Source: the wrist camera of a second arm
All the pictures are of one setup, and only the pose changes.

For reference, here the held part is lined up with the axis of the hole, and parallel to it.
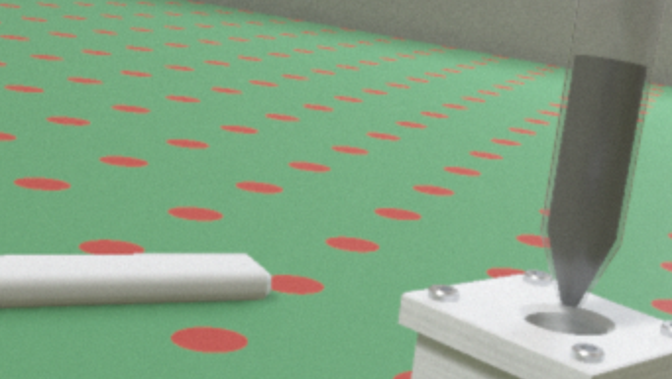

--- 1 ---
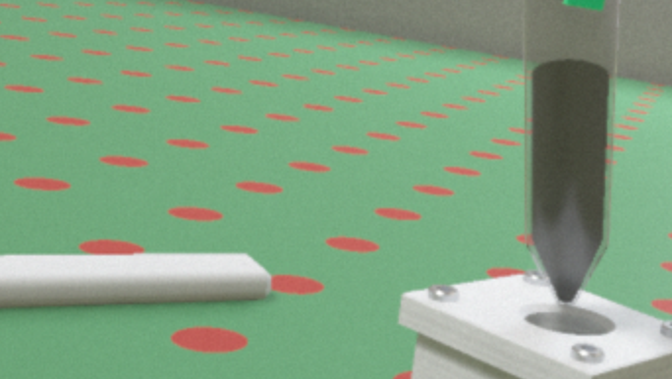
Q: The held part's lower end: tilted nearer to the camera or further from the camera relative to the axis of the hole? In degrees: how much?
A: further, 20°
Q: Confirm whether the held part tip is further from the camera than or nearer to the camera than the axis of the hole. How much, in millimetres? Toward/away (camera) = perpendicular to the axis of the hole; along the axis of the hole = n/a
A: further, 2 mm
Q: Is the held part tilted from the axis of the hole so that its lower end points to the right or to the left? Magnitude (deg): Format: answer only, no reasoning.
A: right, 7°
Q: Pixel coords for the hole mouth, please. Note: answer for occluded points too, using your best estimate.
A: [566, 318]
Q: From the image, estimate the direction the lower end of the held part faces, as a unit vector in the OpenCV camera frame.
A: [-0.02, 0.83, 0.56]
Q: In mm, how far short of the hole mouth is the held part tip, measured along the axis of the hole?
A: 3 mm

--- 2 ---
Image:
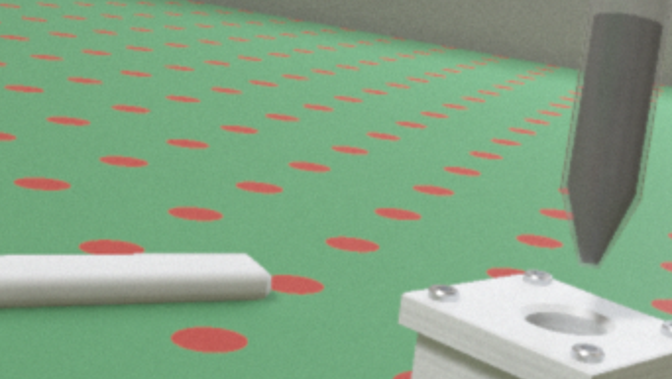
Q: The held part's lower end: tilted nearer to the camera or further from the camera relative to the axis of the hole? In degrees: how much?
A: nearer, 14°
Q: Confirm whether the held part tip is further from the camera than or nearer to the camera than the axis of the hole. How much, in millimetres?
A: further, 1 mm
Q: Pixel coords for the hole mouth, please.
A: [566, 318]
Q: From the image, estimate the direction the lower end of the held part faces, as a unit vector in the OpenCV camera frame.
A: [-0.16, 0.99, 0.00]
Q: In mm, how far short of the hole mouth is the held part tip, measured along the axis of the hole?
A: 11 mm

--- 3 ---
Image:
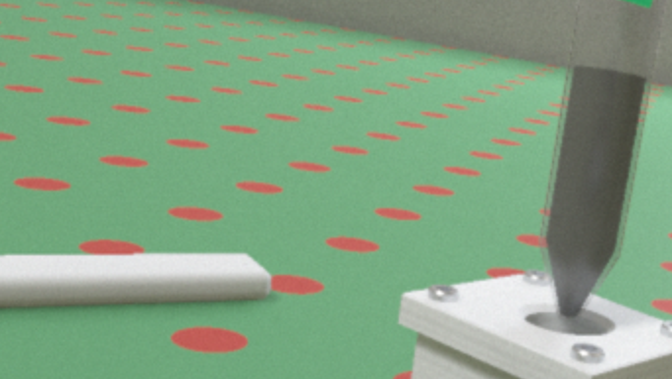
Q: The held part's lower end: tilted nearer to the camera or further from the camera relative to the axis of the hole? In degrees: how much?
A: 0°
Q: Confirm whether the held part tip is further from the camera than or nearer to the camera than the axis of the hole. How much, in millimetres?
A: 0 mm
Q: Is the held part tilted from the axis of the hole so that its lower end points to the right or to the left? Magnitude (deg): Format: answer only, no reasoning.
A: 0°
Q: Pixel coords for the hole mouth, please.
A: [566, 318]
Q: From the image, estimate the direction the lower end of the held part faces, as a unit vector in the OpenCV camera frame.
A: [-0.16, 0.95, 0.25]
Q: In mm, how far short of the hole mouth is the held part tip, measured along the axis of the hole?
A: 0 mm

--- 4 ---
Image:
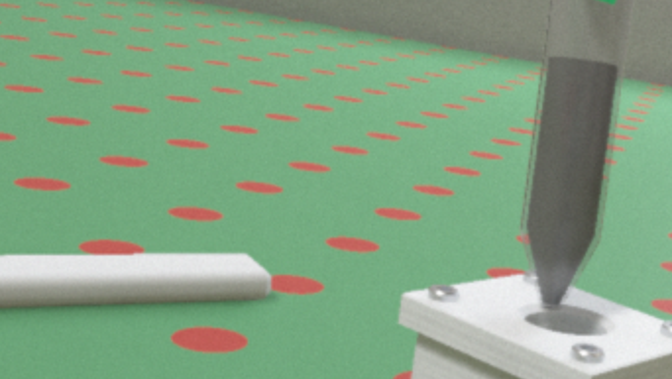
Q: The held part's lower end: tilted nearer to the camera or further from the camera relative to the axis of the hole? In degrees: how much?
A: nearer, 9°
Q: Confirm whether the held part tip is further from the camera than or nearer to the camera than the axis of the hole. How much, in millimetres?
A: further, 2 mm
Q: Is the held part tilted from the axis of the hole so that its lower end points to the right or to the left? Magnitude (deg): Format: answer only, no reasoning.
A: right, 2°
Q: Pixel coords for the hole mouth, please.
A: [566, 318]
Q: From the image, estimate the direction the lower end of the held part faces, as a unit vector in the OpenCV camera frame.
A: [-0.14, 0.99, 0.09]
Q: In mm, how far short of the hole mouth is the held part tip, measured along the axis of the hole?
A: 1 mm

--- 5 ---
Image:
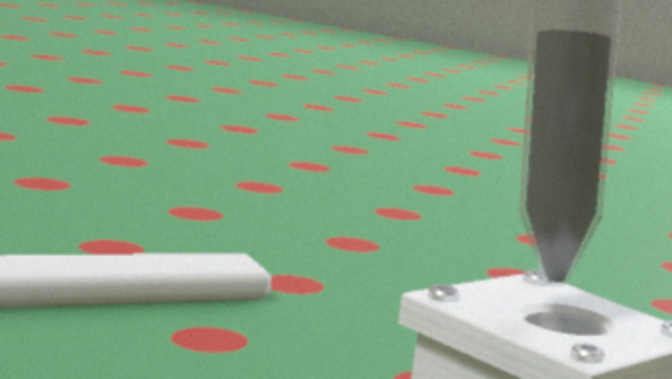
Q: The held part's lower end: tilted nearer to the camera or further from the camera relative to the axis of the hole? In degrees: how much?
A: further, 4°
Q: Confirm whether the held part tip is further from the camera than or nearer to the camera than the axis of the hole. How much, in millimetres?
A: further, 2 mm
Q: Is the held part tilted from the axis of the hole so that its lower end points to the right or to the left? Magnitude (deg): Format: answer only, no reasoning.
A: right, 5°
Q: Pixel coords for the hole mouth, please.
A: [566, 318]
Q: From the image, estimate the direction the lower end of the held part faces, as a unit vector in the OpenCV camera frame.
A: [-0.08, 0.94, 0.32]
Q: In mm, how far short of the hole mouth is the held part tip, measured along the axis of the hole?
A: 6 mm

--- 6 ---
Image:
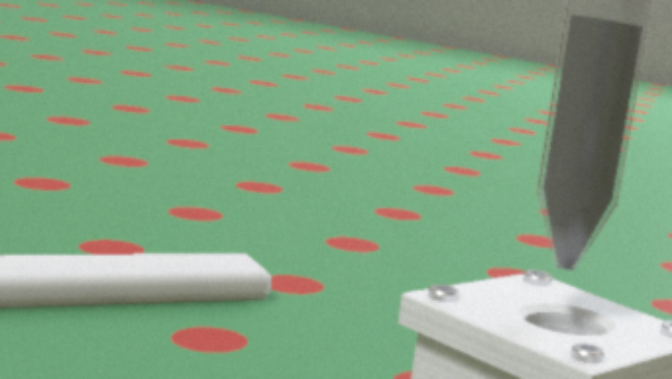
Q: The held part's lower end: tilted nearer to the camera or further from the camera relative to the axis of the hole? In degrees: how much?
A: 0°
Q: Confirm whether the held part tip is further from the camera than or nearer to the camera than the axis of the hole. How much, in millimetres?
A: further, 4 mm
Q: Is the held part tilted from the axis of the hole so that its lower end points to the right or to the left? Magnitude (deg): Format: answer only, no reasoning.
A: 0°
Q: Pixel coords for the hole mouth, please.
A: [566, 318]
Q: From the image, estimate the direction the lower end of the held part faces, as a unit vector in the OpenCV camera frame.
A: [-0.16, 0.95, 0.25]
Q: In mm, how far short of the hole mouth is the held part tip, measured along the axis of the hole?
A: 9 mm

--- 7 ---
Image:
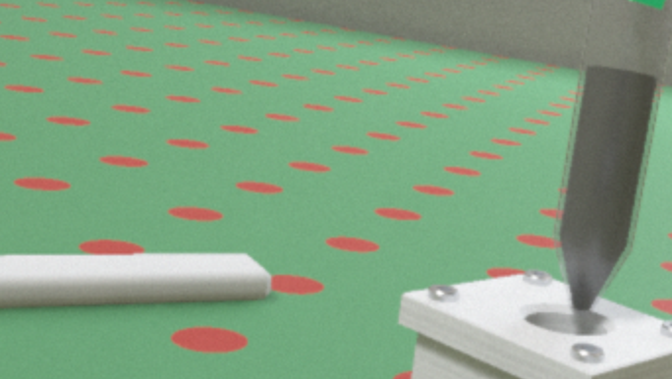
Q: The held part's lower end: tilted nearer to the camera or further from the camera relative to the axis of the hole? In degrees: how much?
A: 0°
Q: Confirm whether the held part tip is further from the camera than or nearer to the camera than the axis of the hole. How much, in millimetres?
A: further, 6 mm
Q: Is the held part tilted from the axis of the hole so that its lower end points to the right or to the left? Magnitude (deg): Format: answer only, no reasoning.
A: 0°
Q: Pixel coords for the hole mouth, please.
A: [566, 318]
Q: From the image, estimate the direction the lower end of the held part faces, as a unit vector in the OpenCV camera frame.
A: [-0.16, 0.95, 0.25]
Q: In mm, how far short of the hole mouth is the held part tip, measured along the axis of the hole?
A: 0 mm
